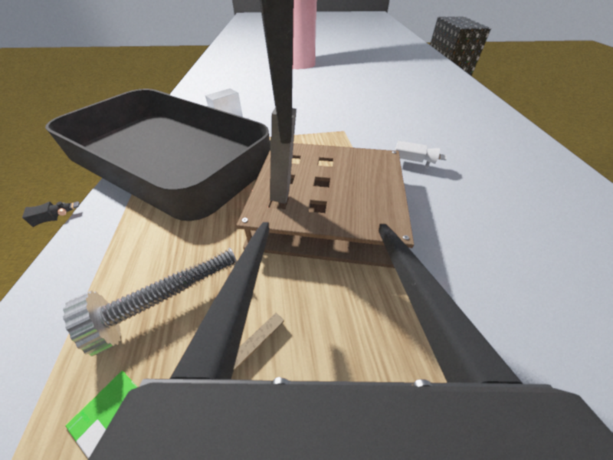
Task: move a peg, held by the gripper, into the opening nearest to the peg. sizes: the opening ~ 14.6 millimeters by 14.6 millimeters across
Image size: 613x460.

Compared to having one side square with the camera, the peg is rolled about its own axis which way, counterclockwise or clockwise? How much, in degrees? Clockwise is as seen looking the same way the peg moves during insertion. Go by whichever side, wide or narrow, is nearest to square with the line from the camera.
Clockwise, 12°
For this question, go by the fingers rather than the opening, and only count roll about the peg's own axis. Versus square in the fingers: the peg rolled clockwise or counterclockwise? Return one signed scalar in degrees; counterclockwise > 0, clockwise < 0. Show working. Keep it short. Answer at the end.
Across its leading end, its midline runs from (271, 195) to (287, 198)
Square in the fingers, that would run from (271, 196) to (287, 196)
So it's rolled about 19° clockwise
Final answer: -19
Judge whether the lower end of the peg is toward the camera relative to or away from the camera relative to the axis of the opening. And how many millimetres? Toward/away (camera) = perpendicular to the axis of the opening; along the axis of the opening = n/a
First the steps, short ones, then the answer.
Leading end at (279, 196), opening at (278, 202)
Gap along the axis ≈ 3.0 mm
Pushed straight in, it lands at (279, 199)
Its miss has a component of 2.8 px away from the camera
Scale that way ≈ 0.77 px/mm
Offset = 2.8 / 0.77 = 3.6 mm
Final answer: Away, 3.6 mm
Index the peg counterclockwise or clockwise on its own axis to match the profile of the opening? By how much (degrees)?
Counterclockwise, 2°
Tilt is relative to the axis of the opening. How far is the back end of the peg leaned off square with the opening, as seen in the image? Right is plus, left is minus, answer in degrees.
7°
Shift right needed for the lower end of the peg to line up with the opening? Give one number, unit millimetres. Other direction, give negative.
-1.3
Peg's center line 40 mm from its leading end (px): (281, 156)
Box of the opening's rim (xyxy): [268, 196, 288, 209]
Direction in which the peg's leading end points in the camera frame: [-0.12, 0.65, 0.75]
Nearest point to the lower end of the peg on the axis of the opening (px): (278, 199)
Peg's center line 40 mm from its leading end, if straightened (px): (275, 155)
